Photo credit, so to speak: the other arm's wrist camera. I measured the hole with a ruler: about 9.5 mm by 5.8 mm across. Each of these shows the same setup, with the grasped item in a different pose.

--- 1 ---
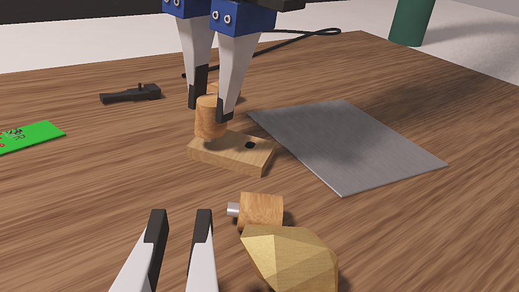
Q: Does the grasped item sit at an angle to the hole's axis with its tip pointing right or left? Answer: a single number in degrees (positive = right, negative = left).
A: -0.4
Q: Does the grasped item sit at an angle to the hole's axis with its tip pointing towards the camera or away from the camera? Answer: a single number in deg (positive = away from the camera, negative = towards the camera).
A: +0.1
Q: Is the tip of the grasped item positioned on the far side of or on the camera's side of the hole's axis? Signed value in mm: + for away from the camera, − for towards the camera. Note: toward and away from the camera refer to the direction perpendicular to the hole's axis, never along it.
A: -7
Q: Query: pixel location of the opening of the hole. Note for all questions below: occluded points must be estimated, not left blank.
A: (250, 144)
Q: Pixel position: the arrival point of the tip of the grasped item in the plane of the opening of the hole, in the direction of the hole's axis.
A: (209, 145)
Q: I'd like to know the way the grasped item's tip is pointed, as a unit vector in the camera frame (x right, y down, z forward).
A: [-0.14, 0.86, 0.49]
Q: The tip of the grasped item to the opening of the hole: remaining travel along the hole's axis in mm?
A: 5 mm

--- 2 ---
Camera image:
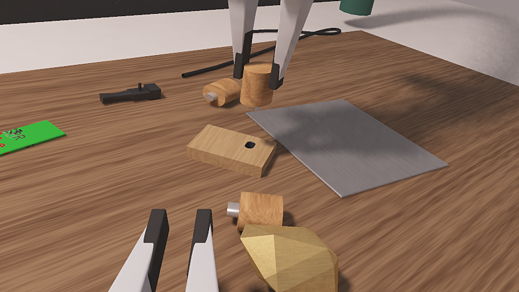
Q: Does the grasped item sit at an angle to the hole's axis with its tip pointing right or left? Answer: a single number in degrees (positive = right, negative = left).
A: -0.5
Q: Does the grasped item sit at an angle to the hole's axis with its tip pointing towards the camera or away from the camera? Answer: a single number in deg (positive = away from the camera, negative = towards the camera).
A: +0.7
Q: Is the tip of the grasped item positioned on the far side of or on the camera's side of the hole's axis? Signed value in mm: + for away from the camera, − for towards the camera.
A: -1
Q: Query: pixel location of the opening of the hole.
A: (250, 144)
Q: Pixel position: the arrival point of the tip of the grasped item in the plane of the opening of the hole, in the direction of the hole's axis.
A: (249, 145)
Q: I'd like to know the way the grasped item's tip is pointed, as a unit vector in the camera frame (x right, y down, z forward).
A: [-0.14, 0.85, 0.50]
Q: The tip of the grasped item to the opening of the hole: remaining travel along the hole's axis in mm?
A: 28 mm
